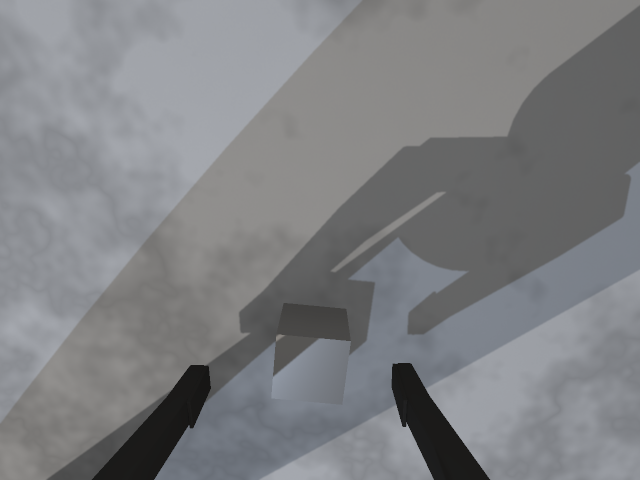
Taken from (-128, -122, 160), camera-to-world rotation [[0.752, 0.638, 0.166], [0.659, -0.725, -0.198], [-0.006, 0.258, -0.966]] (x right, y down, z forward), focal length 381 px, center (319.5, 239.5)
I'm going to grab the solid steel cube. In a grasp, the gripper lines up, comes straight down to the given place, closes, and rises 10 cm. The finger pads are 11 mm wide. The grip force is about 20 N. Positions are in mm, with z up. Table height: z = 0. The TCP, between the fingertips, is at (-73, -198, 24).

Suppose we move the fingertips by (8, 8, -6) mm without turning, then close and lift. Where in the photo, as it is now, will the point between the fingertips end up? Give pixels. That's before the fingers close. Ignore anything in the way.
(328, 365)

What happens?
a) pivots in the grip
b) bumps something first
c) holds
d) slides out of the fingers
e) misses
c
